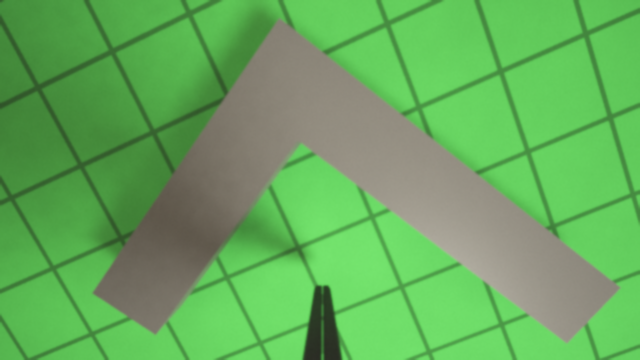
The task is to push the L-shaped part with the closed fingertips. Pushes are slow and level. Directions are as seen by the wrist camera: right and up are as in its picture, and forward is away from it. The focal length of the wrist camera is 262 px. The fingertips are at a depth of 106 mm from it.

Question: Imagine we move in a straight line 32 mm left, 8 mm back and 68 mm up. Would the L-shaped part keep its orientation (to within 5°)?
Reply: No

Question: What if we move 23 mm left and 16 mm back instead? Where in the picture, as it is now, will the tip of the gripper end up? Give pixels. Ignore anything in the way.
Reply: (255, 306)

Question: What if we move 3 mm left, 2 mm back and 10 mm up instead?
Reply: (315, 264)
